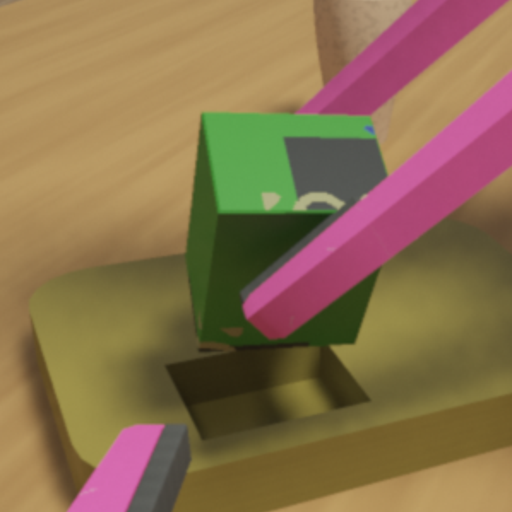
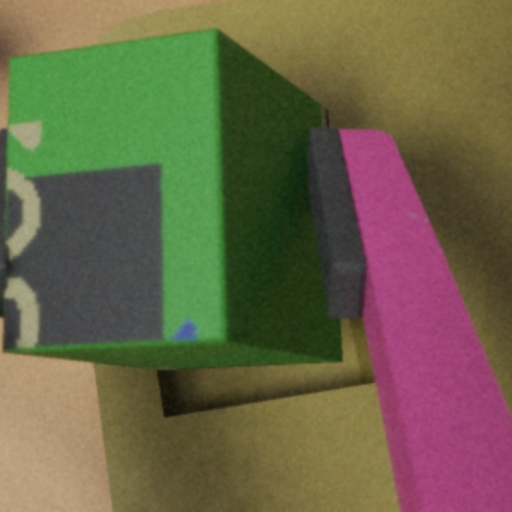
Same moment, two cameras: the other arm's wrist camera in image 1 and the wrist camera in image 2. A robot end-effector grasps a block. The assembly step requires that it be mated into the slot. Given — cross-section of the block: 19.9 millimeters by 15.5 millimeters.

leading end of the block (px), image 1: (269, 301)
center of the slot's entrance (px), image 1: (266, 382)
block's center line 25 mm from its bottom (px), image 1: (299, 163)
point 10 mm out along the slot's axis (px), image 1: (264, 319)
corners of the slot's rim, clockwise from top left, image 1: (164, 364), (320, 333), (371, 401), (202, 440)
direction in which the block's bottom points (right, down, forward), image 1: [-0.25, 0.61, 0.75]
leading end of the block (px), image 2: (244, 239)
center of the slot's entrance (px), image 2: (246, 268)
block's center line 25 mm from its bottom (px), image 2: (111, 190)
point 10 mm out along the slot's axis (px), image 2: (253, 243)
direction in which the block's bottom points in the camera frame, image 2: [0.40, 0.30, 0.87]
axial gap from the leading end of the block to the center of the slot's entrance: 13.3 mm
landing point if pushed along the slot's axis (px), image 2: (236, 273)
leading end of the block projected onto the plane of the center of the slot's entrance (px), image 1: (271, 385)

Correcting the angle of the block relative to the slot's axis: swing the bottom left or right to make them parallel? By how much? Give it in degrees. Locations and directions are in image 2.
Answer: left, 23 degrees

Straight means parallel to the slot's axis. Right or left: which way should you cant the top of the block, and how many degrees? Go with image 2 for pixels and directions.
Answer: Right, 23 degrees

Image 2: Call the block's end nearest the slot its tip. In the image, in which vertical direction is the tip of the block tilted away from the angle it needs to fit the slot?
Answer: Up

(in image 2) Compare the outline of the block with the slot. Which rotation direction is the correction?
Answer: Counterclockwise

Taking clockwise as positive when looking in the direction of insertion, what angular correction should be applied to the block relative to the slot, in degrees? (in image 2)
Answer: -9°

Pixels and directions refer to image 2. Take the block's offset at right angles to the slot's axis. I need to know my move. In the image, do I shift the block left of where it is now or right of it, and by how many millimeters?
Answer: Right of it, 0.9 mm

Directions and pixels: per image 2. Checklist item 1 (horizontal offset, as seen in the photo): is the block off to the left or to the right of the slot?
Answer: Left

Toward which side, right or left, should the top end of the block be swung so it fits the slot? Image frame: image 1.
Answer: left
